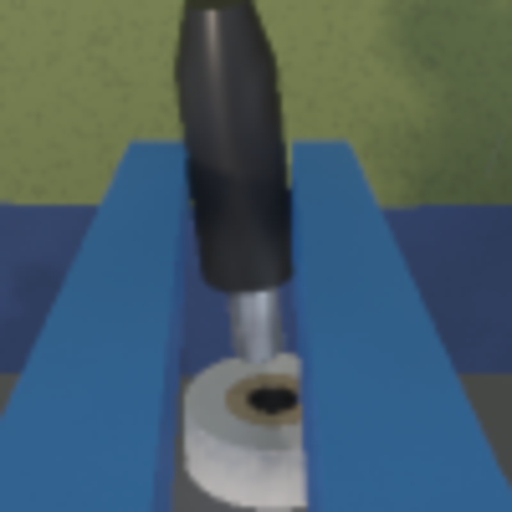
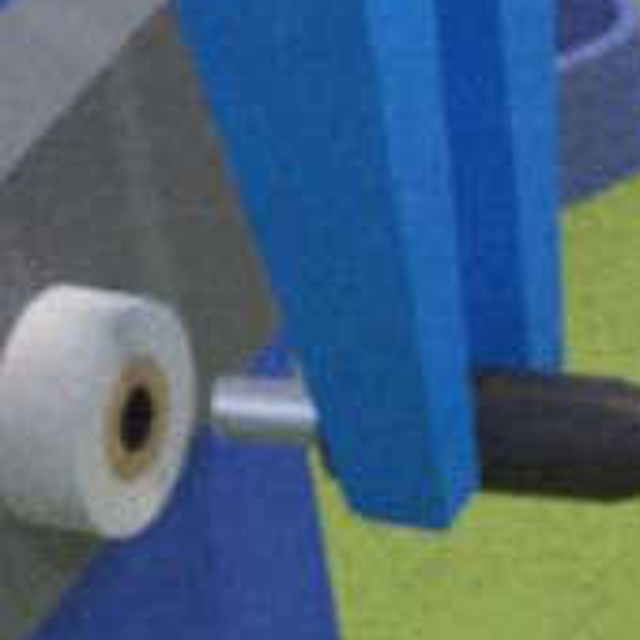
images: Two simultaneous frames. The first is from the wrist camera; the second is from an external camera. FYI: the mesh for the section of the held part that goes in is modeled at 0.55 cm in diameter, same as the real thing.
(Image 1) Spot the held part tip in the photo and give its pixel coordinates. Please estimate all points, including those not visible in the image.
(259, 354)

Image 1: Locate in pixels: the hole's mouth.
(272, 399)

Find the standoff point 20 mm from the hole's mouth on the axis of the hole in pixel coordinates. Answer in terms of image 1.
(275, 245)

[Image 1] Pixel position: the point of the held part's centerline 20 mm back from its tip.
(240, 194)

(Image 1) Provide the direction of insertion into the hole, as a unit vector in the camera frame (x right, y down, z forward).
[-0.01, 0.97, 0.25]

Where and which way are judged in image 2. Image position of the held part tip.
(216, 406)

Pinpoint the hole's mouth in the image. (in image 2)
(136, 419)

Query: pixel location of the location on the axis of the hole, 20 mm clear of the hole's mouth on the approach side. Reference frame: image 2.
(350, 456)

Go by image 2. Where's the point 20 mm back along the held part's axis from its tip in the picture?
(443, 425)

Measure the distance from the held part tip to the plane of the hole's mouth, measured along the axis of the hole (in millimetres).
7

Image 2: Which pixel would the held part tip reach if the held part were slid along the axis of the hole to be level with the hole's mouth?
(141, 393)

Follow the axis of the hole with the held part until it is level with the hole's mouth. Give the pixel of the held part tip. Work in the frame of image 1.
(259, 407)

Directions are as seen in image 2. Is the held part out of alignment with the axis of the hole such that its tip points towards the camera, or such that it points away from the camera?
Towards

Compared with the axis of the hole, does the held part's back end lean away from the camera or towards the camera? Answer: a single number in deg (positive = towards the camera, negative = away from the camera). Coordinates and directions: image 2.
-4.4

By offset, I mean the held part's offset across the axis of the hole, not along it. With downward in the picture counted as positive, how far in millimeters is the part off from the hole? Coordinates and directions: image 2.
-2 mm

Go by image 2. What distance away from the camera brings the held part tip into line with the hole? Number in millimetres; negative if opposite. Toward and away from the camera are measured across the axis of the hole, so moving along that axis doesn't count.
0

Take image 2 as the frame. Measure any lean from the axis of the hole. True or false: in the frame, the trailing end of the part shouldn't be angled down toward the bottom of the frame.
False

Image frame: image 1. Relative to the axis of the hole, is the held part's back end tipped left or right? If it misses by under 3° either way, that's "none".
Left

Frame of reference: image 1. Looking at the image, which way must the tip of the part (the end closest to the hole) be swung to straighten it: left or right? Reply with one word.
left
